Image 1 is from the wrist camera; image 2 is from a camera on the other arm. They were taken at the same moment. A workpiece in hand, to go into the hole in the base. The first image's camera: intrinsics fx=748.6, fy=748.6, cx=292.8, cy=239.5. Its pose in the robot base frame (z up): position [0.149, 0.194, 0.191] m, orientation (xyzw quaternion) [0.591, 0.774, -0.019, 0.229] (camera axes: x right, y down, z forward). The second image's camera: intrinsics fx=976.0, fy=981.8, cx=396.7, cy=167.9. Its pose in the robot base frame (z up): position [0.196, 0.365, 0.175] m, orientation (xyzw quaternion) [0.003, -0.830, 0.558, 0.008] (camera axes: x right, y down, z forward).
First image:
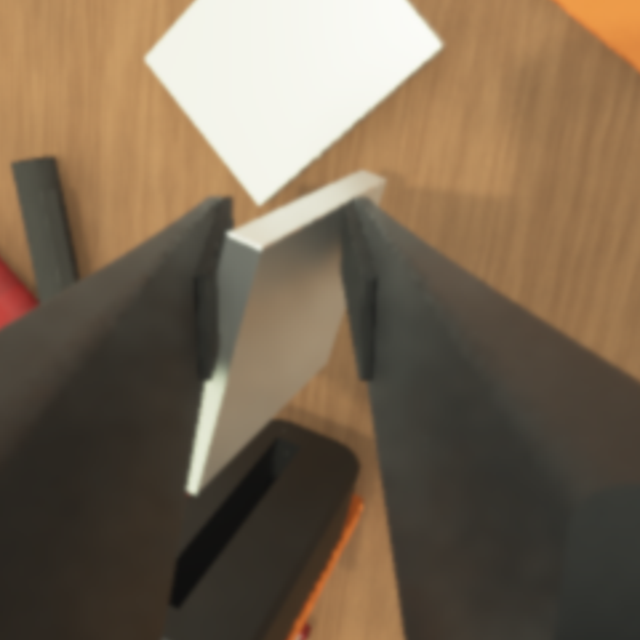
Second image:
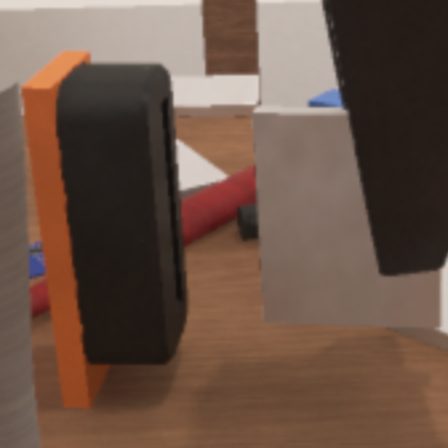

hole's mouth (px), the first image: [236, 508]
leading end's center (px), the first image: [259, 411]
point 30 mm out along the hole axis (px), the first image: [265, 372]
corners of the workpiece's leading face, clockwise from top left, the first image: [166, 478], [304, 352], [326, 363], [195, 495]
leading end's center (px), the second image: [260, 217]
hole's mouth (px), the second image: [172, 207]
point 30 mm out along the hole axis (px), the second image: [301, 209]
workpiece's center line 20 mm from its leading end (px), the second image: [344, 219]
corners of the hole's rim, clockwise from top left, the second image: [167, 94], [182, 300], [177, 313], [161, 102]
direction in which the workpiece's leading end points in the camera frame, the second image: [-1.00, -0.02, 0.07]
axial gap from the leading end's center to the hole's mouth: 20.2 mm
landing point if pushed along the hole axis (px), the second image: [173, 216]
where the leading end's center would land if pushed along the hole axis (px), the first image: [240, 499]

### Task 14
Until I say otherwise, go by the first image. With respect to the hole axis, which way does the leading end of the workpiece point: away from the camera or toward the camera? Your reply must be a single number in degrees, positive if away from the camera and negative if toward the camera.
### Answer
3

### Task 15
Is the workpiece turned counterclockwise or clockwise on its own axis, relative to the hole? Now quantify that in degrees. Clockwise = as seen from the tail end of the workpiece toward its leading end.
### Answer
clockwise, 3°

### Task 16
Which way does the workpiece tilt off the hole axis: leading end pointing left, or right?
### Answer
left

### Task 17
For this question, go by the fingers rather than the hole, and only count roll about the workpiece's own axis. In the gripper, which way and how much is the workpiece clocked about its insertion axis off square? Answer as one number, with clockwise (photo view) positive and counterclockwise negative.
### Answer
26°

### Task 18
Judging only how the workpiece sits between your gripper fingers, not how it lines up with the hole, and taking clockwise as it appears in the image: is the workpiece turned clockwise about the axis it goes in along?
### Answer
Yes

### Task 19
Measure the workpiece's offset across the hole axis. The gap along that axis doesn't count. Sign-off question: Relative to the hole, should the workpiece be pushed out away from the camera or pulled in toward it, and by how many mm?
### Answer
In toward the camera, 2.6 mm

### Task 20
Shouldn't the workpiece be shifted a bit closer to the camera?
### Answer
Yes
